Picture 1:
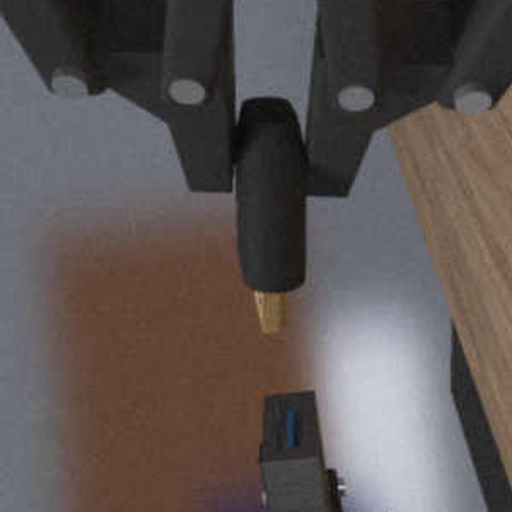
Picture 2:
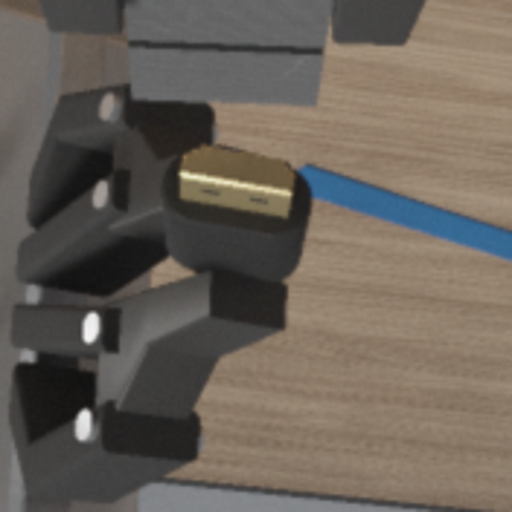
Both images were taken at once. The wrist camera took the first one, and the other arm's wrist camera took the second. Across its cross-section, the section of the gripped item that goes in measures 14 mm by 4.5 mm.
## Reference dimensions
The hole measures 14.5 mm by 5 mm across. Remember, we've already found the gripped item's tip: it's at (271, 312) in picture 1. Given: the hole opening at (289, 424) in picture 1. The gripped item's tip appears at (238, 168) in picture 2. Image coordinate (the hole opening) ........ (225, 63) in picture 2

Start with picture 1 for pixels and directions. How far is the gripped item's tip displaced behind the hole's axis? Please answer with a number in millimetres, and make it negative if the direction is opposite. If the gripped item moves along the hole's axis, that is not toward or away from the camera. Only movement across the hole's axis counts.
2.1
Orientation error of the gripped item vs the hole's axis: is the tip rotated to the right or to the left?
left
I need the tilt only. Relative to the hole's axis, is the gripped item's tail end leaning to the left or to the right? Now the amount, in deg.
8° right
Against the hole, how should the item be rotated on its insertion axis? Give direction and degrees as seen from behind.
Clockwise 8°
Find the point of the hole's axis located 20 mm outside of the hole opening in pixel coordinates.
(274, 335)
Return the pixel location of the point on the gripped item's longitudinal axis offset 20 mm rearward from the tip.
(270, 208)
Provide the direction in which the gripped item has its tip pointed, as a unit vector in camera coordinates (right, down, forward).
[0.01, 0.88, 0.47]
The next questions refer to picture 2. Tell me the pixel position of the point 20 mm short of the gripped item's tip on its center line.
(235, 219)
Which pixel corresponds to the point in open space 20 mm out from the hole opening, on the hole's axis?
(222, 152)
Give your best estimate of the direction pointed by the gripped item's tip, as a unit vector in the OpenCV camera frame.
[0.00, -0.36, -0.93]
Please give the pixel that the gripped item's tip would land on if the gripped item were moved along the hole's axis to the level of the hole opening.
(245, 64)
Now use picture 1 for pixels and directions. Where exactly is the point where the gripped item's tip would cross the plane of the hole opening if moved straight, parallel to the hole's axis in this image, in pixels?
(288, 417)
